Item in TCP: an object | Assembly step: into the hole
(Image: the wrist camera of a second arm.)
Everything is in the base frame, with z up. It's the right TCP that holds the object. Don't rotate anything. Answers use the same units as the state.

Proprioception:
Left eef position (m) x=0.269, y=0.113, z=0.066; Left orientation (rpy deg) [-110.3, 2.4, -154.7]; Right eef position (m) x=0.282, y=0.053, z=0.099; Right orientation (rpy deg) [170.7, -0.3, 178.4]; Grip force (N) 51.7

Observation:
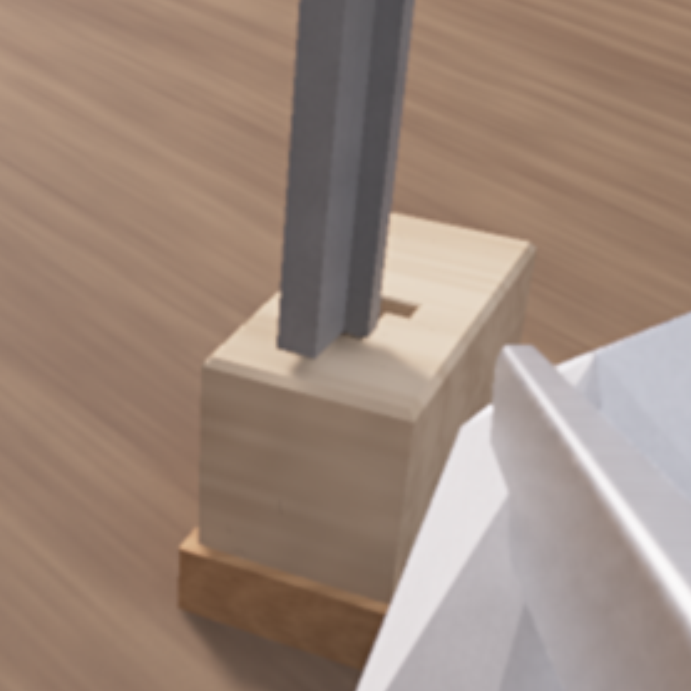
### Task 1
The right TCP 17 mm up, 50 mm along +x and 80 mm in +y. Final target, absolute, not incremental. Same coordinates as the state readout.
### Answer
x=0.332, y=0.133, z=0.116
